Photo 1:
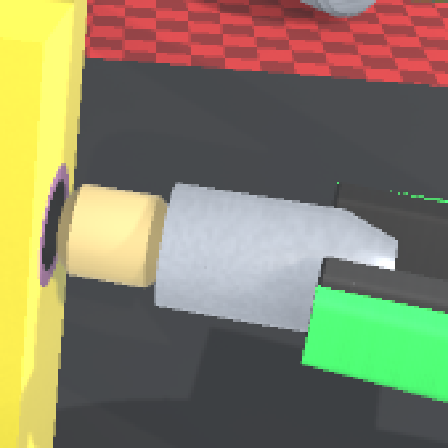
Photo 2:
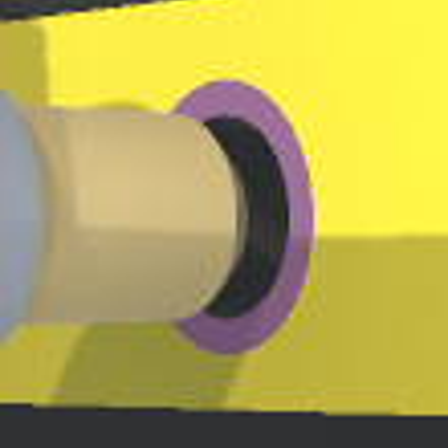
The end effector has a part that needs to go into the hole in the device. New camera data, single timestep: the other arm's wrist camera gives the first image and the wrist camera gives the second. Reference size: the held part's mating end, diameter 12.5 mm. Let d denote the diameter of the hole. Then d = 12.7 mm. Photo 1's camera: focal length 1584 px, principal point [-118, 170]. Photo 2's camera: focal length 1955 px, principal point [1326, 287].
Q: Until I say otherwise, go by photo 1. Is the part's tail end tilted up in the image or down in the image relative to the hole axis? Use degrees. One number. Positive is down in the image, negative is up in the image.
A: 0
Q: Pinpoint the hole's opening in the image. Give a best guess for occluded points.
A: [53, 225]
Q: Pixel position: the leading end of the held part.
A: [63, 227]
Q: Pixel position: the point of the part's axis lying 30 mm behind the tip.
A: [290, 264]
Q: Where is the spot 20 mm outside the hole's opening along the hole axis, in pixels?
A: [202, 250]
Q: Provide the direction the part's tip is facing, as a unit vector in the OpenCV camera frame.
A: [-0.95, -0.15, 0.28]
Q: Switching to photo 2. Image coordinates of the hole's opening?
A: [224, 217]
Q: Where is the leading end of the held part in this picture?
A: [202, 216]
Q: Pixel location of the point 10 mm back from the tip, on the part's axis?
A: [31, 215]
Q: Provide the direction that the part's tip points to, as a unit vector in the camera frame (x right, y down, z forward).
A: [0.47, -0.02, 0.88]
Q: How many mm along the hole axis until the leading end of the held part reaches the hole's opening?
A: 1.4 mm
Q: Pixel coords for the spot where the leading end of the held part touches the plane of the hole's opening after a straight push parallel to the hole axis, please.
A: [224, 217]
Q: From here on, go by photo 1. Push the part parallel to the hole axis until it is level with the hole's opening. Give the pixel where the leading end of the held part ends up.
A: [53, 225]
